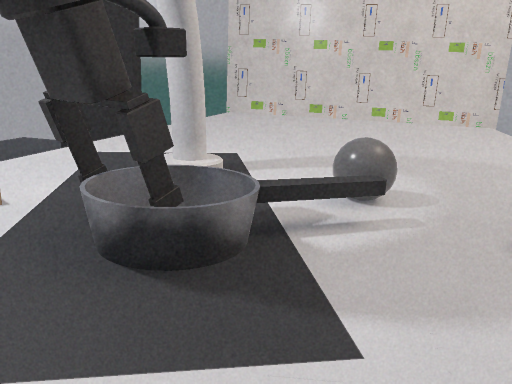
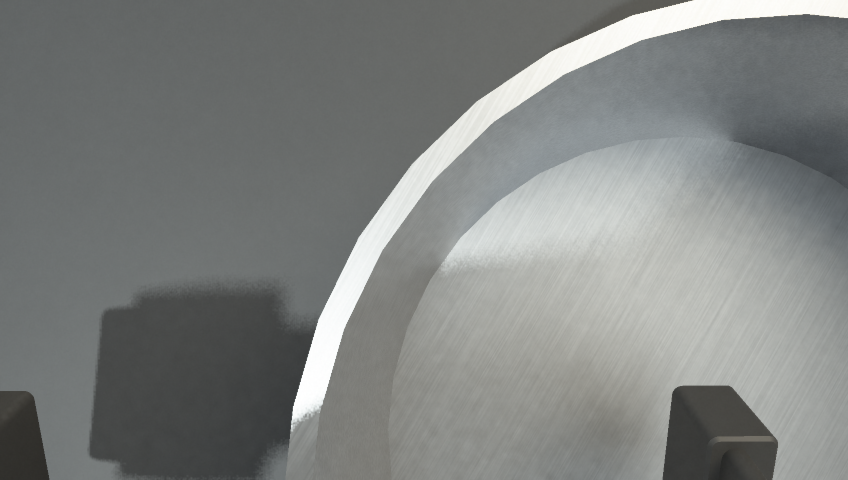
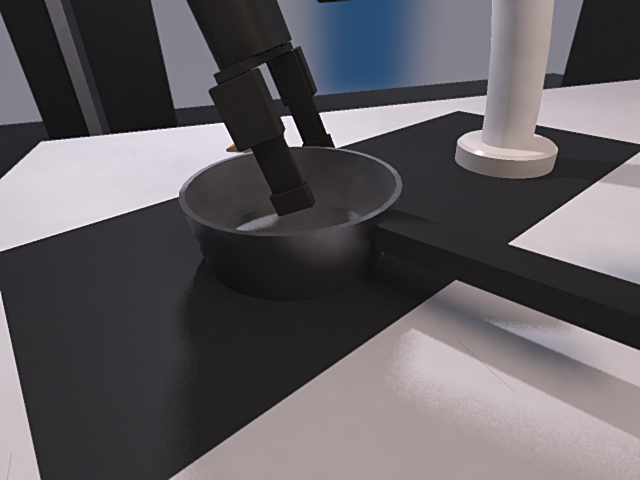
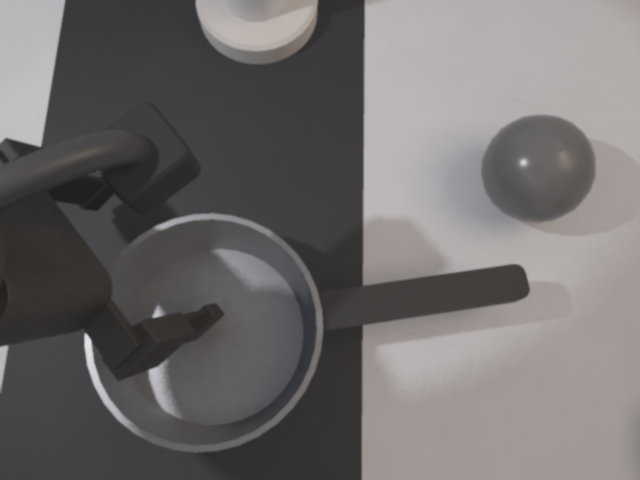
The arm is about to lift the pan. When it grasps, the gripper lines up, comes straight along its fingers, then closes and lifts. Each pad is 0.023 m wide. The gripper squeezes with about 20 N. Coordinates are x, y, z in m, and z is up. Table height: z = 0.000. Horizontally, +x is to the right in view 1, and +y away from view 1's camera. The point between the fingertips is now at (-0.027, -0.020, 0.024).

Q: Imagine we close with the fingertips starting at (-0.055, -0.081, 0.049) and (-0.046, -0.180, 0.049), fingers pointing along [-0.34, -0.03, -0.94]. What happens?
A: A finger hits the pan on the way in.
